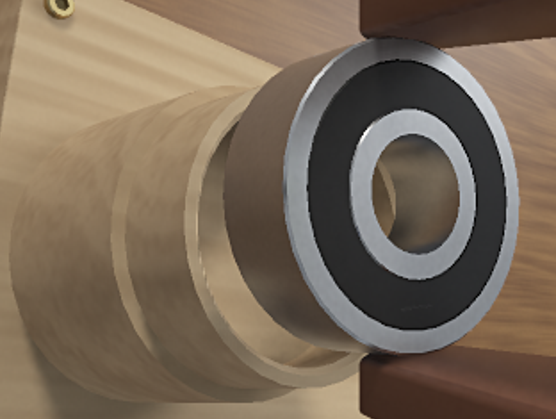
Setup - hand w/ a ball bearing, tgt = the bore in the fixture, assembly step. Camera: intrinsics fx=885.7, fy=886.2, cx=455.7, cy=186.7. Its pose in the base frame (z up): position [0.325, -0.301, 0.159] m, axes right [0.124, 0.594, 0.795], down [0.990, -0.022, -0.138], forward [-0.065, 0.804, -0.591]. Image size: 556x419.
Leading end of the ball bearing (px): [354, 200]
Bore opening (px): [313, 231]
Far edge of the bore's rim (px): [398, 216]
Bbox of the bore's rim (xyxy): [202, 100, 400, 367]
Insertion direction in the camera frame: [-0.79, 0.14, 0.59]
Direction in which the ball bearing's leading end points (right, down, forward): [-0.72, 0.08, 0.69]
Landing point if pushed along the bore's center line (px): [273, 215]

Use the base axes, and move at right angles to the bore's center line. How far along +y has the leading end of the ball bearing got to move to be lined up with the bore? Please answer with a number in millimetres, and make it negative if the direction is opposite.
7

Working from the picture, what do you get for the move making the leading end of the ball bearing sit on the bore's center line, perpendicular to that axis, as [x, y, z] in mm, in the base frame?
[2.7, 7.0, 0.0]

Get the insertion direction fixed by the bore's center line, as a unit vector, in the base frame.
[0.00, 0.00, -1.00]

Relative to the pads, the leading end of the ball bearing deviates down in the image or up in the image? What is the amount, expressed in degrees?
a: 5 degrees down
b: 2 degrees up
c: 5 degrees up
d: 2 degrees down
a

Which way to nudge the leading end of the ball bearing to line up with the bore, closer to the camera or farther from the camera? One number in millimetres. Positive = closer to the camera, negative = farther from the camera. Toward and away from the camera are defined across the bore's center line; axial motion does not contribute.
-7

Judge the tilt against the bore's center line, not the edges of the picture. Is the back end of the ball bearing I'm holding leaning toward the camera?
Yes.

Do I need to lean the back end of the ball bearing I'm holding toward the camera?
No.

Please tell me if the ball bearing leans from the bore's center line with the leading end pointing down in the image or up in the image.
Up

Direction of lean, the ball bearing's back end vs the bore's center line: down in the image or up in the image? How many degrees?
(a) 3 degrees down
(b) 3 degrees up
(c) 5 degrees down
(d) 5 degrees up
a
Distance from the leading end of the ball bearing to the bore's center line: 7 mm
